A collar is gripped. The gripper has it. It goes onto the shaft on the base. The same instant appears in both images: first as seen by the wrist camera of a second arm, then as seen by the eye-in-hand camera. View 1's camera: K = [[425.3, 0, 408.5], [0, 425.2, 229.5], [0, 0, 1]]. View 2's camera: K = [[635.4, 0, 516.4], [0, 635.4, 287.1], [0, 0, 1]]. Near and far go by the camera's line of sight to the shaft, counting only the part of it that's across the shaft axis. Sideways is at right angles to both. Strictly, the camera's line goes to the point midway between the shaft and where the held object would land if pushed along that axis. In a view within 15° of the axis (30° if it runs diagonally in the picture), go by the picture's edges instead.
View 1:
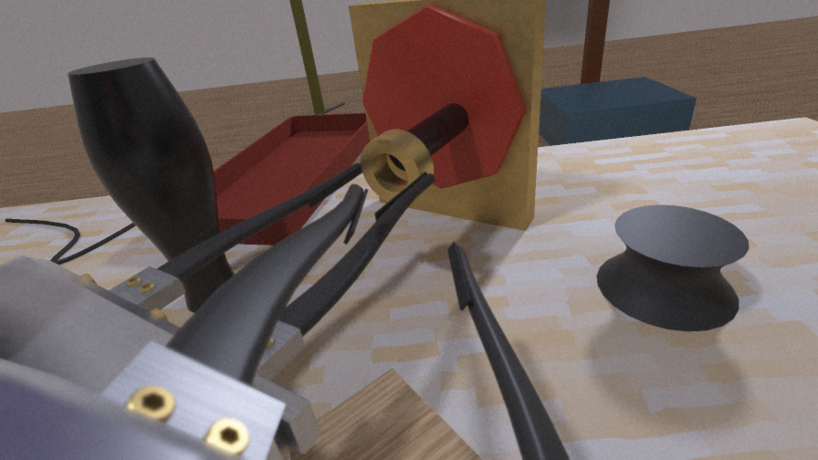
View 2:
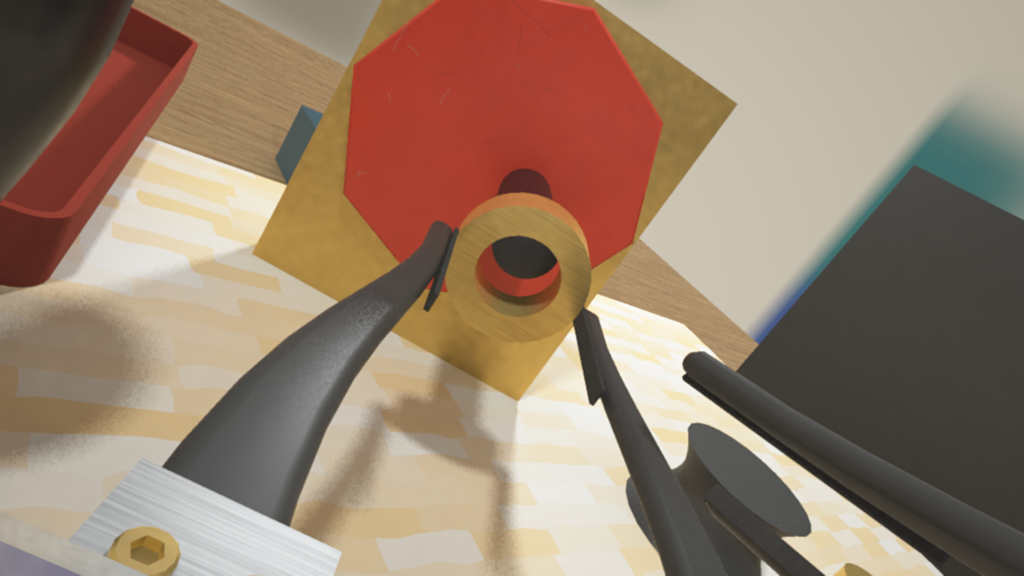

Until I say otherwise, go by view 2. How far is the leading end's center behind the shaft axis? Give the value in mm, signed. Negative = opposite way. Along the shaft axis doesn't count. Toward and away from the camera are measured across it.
3

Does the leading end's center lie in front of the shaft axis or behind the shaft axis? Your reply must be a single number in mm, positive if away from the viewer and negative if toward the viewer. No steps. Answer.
3

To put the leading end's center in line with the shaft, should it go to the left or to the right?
right

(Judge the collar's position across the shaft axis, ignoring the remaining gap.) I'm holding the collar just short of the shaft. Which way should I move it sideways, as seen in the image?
Right.
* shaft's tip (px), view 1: [403, 154]
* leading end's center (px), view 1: [403, 162]
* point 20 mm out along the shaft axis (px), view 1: [381, 170]
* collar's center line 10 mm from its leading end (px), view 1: [392, 170]
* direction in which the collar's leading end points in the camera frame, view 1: [0.53, -0.53, 0.66]
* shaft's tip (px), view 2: [527, 246]
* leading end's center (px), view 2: [520, 259]
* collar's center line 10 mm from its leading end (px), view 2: [518, 273]
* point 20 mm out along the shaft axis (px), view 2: [528, 273]
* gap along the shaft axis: 1 mm
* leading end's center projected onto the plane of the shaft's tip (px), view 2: [520, 257]
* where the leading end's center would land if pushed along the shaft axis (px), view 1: [404, 161]

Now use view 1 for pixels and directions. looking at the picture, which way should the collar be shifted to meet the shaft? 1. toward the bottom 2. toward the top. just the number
2

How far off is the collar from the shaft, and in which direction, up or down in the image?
3 mm down
